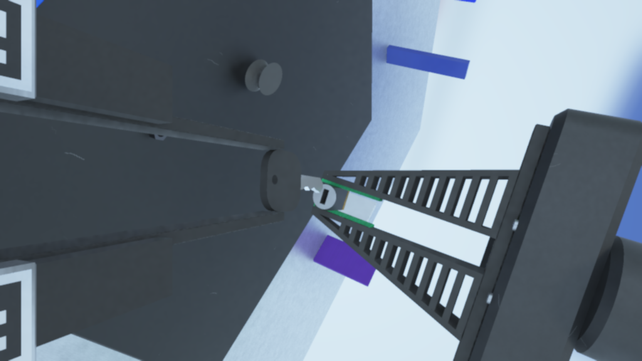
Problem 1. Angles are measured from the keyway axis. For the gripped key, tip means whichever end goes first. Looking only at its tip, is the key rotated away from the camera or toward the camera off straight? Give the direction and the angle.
Toward the camera, 5°
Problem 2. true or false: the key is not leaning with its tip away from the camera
true
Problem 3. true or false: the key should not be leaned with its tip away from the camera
false
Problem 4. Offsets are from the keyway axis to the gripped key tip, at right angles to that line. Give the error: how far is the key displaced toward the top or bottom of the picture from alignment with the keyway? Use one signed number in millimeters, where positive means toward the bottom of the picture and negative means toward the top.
-6 mm
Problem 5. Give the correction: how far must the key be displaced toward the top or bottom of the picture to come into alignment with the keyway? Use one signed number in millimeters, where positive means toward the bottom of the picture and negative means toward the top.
+6 mm
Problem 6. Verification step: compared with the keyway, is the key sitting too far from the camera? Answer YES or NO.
NO
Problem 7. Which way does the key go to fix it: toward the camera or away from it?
Away from the camera, 1 mm.
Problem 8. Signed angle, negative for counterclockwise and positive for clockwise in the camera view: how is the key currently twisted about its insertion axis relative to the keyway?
-17°
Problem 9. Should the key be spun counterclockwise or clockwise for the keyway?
Clockwise
